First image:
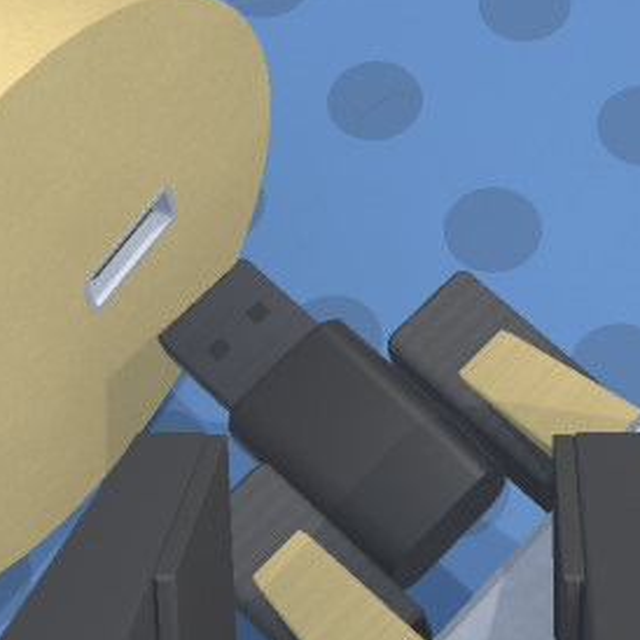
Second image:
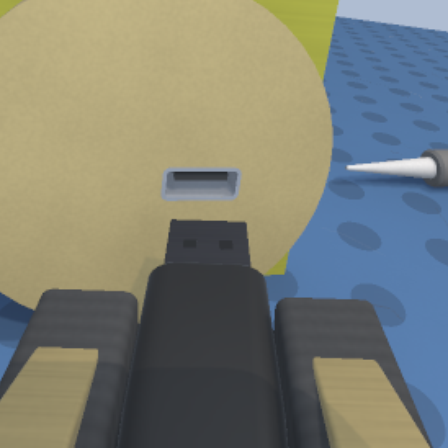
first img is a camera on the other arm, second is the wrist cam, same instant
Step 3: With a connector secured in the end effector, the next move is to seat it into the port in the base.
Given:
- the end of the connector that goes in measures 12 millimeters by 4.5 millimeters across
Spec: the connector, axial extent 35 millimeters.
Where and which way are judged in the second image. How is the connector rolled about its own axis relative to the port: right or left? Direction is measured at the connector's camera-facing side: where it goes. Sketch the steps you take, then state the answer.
Across its tip, its midline runs from [170, 230] to [245, 232]
Matched to the port, that would run from [170, 227] to [245, 235]
So it's rolled about 5° left
So: Left

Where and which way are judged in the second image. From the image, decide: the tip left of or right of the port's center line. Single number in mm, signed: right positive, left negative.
-1.2

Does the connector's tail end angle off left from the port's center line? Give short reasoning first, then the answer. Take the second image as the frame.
Tip at [208, 231]
20 mm back along its center line: [205, 345]
If it were straight, that would be at [240, 346]
The difference has a component of 33.2 px left
At about 8.7 px/mm, that's 33.2 / 8.7 = 3.8 mm
Its tail end leans asin(3.8 / 20) = 11° that way, so its tip points right
So: Yes

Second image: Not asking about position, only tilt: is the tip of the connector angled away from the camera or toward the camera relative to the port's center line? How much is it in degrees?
Away, 4°

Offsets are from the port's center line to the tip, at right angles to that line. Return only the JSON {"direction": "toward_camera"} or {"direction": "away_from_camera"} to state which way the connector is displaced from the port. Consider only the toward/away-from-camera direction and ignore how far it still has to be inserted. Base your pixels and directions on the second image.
{"direction": "away_from_camera"}

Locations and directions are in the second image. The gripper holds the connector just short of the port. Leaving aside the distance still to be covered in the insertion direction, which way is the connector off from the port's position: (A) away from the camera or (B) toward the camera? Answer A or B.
A

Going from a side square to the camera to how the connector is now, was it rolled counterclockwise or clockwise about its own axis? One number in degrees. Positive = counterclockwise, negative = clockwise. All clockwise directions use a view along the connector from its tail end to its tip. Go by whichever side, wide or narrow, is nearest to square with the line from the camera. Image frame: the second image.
0
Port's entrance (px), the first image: [131, 249]
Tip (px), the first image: [204, 304]
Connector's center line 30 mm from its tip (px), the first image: [414, 496]
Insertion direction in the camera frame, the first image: [-0.85, -0.46, 0.27]
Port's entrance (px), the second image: [201, 184]
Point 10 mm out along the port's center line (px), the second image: [212, 220]
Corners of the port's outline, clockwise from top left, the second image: [167, 171], [238, 171], [234, 196], [164, 197]
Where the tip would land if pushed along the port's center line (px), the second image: [199, 199]
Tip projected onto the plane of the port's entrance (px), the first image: [135, 264]
